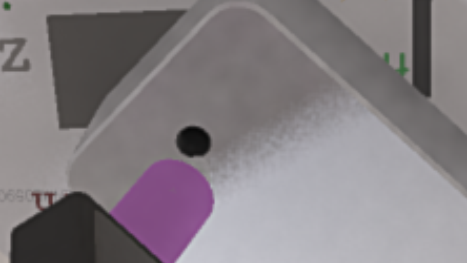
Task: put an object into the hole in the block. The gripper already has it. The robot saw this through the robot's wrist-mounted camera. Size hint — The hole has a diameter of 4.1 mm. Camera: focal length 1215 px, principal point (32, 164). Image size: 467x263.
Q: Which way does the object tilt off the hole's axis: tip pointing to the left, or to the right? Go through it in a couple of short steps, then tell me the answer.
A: Tip at (200, 164)
10 mm back along its center line: (166, 207)
If it were straight, that would be at (188, 201)
The difference has a component of 19.0 px to the left
At about 9.28 px/mm, that's 19.0 / 9.28 = 2.0 mm
Its rear end leans asin(2.0 / 10) = 12° that way, so its tip points to the right
Final answer: Right
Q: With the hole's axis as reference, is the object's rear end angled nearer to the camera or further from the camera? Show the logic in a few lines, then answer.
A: Tip at (200, 164)
10 mm back along its center line: (166, 207)
If it were straight, that would be at (188, 201)
The difference has a component of 14.6 px further from the camera
At about 8.21 px/mm, that's 14.6 / 8.21 = 1.8 mm
Its rear end leans asin(1.8 / 10) = 10° that way, so its tip points nearer to the camera
Final answer: Further
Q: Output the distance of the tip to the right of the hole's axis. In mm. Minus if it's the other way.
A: 1.7
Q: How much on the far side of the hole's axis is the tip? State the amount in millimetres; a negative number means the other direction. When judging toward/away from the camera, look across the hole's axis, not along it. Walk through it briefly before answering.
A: Tip at (200, 164), hole at (193, 142)
Gap along the axis ≈ 10.2 mm
Pushed straight in, it lands at (211, 131)
Its miss has a component of 15.7 px nearer to the camera
Scale that way ≈ 7.46 px/mm
Offset = 15.7 / 7.46 = 2.1 mm
Final answer: -2.1
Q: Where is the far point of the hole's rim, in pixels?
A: (188, 156)
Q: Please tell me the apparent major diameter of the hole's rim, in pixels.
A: 34 px
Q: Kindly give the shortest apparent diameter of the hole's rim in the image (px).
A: 30 px
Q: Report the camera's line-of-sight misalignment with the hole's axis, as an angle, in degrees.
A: 24°
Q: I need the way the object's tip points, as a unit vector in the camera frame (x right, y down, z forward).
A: [0.48, -0.47, 0.74]
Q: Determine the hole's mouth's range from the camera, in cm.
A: 15.2 cm
